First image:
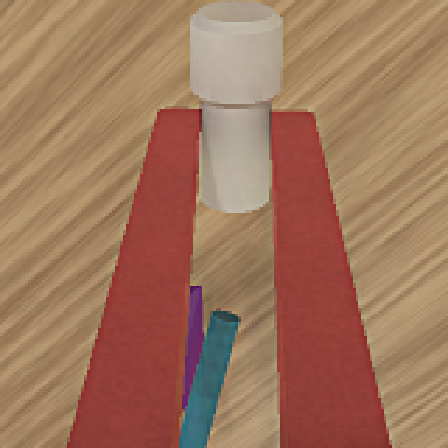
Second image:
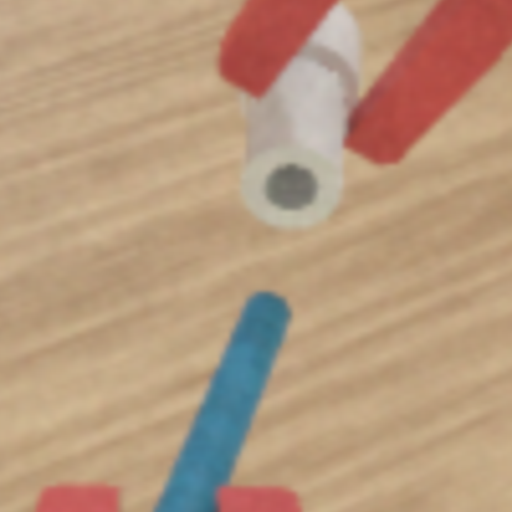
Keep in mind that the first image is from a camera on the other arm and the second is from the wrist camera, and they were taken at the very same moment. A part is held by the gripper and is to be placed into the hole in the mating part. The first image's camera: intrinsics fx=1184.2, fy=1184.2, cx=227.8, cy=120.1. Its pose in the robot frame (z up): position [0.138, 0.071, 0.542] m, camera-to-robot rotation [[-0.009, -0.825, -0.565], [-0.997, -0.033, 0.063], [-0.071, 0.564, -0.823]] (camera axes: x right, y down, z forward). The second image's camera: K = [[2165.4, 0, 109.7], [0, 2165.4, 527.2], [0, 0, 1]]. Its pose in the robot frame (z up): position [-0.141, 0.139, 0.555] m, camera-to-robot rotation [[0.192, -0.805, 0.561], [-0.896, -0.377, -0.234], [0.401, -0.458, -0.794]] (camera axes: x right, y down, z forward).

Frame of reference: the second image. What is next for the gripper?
Tilt the part's tail end 7° to the right and 17° further from the camera, pivoting on its tip. Shift the part 1.5 mm to the right. Then push it straight in.
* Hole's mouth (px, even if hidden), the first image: (234, 197)
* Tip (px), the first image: (225, 316)
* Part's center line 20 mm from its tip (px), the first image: (196, 425)
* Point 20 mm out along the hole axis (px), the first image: (233, 307)
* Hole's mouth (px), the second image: (291, 187)
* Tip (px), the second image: (266, 314)
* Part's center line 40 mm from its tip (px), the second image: (197, 484)
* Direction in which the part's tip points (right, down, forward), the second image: [0.21, -0.44, 0.87]
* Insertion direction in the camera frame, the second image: [0.10, -0.69, 0.72]
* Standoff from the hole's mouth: 22.2 mm
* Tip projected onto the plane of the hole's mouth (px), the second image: (277, 187)
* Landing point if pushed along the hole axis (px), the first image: (226, 195)
